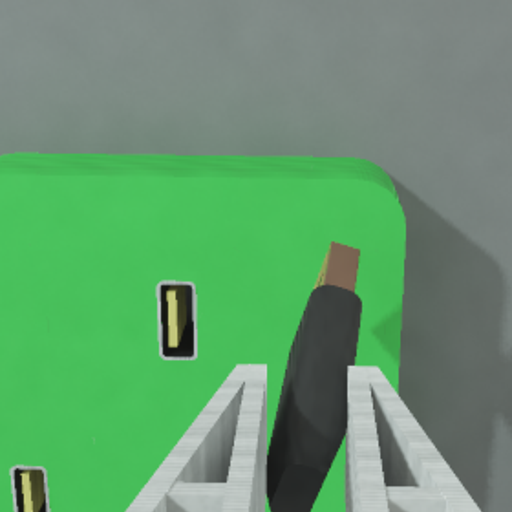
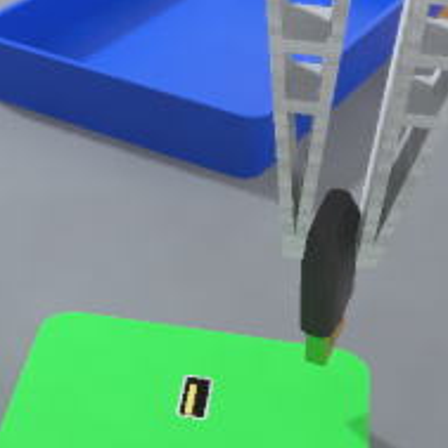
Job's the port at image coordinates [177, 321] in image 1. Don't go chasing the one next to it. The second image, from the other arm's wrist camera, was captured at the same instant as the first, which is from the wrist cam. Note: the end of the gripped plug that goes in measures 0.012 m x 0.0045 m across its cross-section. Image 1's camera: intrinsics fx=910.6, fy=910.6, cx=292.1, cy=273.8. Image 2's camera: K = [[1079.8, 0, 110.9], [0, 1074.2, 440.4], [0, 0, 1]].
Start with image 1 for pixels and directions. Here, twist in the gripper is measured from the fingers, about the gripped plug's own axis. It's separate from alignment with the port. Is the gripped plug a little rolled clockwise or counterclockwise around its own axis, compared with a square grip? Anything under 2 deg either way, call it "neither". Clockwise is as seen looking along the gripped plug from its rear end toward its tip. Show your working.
Across its tip, its midline runs from (319, 271) to (348, 279)
Square in the fingers, that would run from (319, 274) to (349, 276)
So it's rolled about 15° clockwise
Answer: clockwise
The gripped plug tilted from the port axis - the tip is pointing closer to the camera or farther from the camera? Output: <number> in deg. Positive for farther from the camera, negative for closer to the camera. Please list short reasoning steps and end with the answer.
Tip at (334, 275)
30 mm back along its center line: (309, 421)
If it were straight, that would be at (339, 358)
The difference has a component of 74.5 px farther from the camera
At about 7.62 px/mm, that's 74.5 / 7.62 = 9.8 mm
Its rear end leans asin(9.8 / 30) = 19° that way, so its tip points closer to the camera
Answer: -19
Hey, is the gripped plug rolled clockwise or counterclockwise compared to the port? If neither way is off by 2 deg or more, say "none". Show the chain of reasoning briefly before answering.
Across its tip, its midline runs from (319, 271) to (348, 279)
Matched to the port, that would run from (319, 274) to (349, 276)
So it's rolled about 16° clockwise
Answer: clockwise
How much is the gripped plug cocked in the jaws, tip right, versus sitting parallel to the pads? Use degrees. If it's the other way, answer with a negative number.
+7
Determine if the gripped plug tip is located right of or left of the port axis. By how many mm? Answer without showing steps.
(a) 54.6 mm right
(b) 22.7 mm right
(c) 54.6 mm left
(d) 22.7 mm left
b
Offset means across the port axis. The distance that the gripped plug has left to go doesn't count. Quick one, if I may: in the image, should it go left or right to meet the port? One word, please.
left
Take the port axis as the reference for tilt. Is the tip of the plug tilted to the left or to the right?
The tip is tilted to the right.
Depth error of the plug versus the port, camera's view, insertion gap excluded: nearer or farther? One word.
nearer
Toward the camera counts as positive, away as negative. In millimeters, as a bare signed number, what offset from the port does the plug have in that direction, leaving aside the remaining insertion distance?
16.0
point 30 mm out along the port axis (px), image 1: (145, 405)
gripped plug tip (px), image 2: (324, 342)
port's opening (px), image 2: (195, 396)
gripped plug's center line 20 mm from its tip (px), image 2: (328, 283)
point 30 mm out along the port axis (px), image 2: (209, 279)
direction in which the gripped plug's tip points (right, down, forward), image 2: [0.14, 0.50, 0.85]
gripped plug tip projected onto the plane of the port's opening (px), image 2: (316, 379)
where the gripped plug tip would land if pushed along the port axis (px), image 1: (333, 254)
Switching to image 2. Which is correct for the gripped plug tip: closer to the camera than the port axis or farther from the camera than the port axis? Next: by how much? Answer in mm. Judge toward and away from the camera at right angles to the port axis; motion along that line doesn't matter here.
12.2 mm farther
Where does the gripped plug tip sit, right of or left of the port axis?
right
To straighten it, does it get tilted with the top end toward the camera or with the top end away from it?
Top away
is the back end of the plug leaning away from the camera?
no
